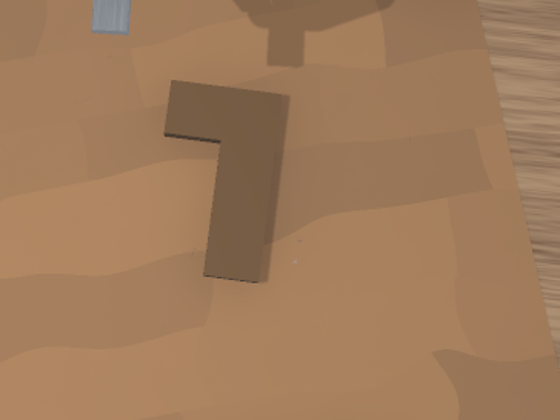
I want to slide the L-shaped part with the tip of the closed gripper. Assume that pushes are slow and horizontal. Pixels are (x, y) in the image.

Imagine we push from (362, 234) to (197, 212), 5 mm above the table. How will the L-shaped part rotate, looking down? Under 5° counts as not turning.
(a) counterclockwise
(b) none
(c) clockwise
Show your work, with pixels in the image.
In the image, it goes mostly left.
The center of mass is at (231, 167).
The push's line passes below the center of mass.
Pushing left, below the center of mass, turns it clockwise.
Answer: c
